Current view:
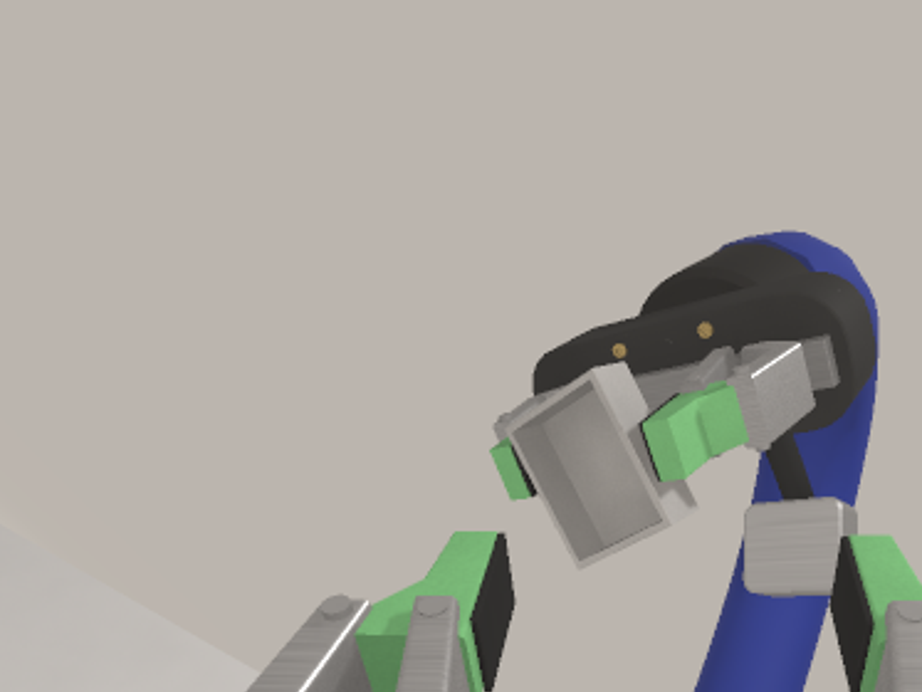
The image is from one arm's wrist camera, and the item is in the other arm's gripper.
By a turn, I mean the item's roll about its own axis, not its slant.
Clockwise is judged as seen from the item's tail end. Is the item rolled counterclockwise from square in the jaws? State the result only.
No

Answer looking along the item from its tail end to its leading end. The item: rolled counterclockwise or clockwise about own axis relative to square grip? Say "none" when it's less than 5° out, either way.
Clockwise

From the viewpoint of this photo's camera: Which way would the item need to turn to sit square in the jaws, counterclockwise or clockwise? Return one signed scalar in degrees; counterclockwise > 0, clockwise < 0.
-18

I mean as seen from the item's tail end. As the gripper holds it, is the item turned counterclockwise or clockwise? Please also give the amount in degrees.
Clockwise, 18°
